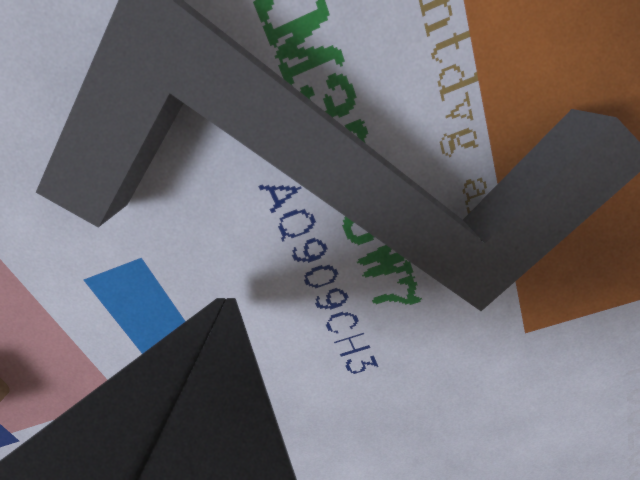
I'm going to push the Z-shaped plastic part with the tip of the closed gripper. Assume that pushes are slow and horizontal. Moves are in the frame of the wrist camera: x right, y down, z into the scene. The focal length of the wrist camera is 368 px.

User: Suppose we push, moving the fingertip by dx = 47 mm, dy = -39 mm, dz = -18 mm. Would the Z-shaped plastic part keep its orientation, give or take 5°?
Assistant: No.

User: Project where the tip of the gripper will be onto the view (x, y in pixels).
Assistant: [412, 153]

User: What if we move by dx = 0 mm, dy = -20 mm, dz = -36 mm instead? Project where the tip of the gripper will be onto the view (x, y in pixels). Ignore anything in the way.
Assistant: [178, 236]
